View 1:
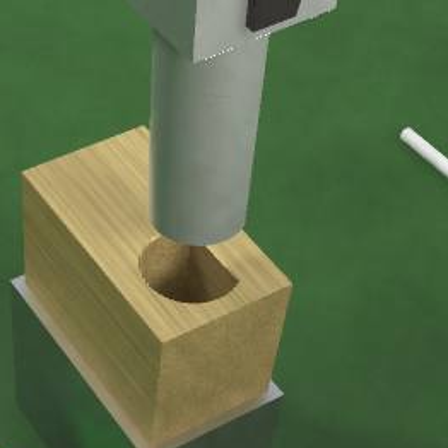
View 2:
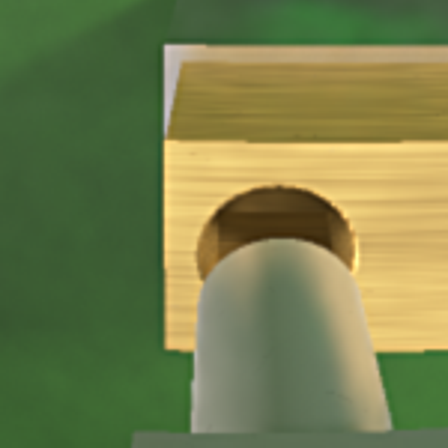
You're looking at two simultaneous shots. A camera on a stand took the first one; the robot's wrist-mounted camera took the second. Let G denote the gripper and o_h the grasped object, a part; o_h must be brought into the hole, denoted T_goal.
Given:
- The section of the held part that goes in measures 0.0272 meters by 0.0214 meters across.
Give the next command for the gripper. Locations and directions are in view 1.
It's lined up and straight, so push it straight in.
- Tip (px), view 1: (197, 209)
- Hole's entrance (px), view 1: (190, 264)
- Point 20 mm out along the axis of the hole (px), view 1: (197, 212)
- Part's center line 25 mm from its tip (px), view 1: (203, 136)
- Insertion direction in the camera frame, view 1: [-0.03, 0.60, 0.80]
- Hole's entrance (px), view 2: (277, 256)
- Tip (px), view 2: (279, 311)
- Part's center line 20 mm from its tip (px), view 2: (285, 370)
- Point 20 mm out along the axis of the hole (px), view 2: (279, 308)
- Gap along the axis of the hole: 21 mm
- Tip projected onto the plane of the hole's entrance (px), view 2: (277, 256)
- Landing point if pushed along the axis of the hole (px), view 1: (190, 264)
